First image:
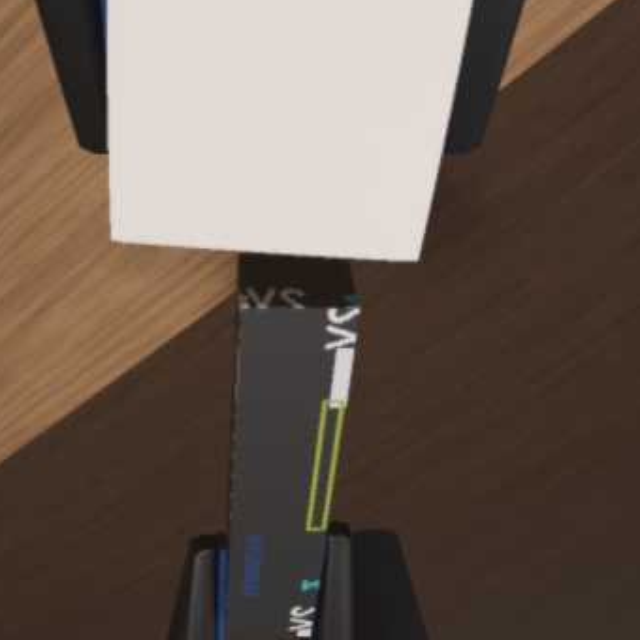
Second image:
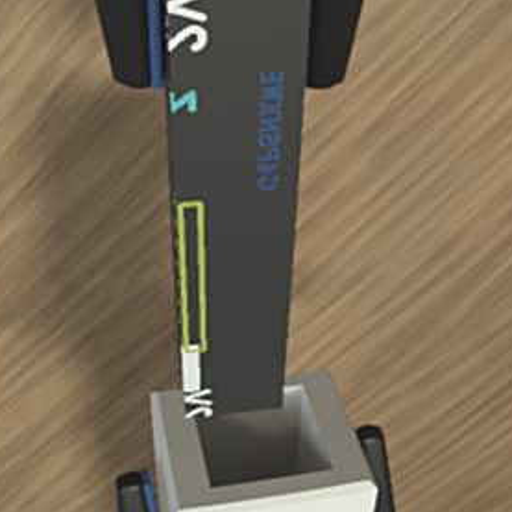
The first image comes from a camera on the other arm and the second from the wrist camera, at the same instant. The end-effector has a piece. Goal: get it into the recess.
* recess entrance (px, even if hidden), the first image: [264, 180]
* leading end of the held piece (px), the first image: [296, 273]
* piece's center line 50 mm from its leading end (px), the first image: [275, 503]
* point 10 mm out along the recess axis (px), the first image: [259, 238]
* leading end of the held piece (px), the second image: [228, 376]
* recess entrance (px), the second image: [259, 434]
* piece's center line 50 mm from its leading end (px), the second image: [229, 149]
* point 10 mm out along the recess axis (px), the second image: [260, 398]
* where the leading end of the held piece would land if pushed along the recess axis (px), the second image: [228, 437]
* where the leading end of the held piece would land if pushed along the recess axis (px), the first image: [307, 182]
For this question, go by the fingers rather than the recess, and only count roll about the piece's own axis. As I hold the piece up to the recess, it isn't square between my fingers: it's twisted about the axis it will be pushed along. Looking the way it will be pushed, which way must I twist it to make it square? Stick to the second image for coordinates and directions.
Clockwise
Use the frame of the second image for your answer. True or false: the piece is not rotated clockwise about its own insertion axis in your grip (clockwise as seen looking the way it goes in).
True
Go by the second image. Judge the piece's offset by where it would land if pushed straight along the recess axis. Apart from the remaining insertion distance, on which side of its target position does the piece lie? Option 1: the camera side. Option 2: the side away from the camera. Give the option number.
1
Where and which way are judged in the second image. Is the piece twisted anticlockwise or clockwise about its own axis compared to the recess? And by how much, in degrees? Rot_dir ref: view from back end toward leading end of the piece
clockwise, 3°
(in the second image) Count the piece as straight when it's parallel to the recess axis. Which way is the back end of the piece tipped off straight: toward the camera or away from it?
The back end is tipped toward the camera.
